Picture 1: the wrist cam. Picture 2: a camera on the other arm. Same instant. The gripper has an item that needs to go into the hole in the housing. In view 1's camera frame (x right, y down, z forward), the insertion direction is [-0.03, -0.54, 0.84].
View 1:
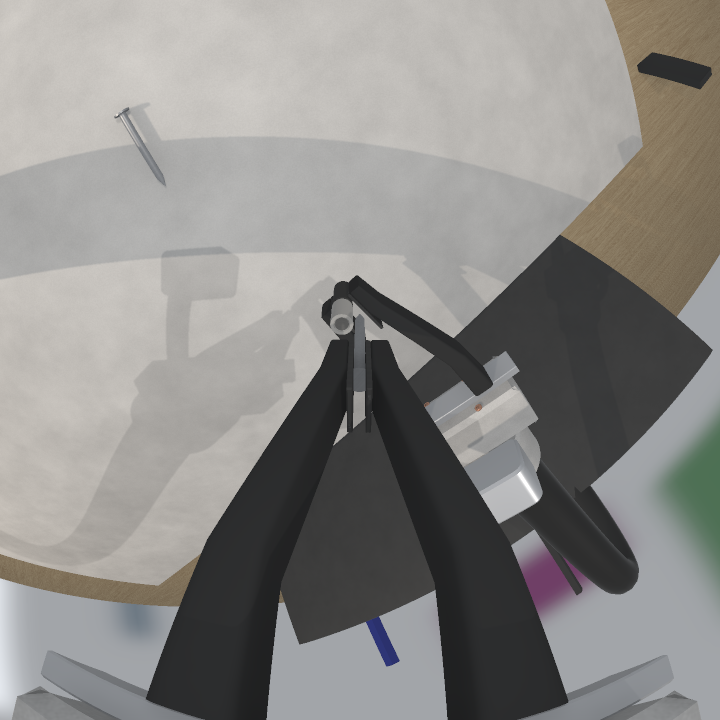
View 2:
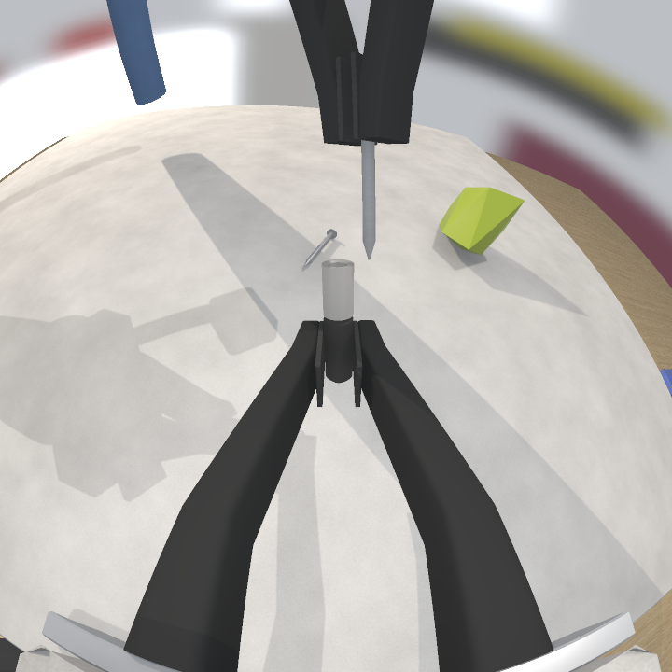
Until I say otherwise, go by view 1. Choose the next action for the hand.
Shift the item 8 mm to the left and 6 mm further from the camera. Then slide it straight in.
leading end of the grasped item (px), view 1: (359, 314)
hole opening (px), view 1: (341, 324)
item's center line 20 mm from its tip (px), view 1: (359, 335)
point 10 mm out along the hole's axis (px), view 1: (341, 335)
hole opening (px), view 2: (337, 263)
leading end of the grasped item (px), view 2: (369, 259)
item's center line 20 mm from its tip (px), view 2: (368, 197)
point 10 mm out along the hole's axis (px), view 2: (337, 233)
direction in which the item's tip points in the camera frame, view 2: [0.03, 0.88, 0.47]
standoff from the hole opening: 2 mm
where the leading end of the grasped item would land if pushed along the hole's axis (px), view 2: (369, 264)
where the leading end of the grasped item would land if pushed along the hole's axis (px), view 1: (359, 312)
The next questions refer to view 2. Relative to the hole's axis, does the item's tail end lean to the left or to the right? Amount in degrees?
left, 1 deg
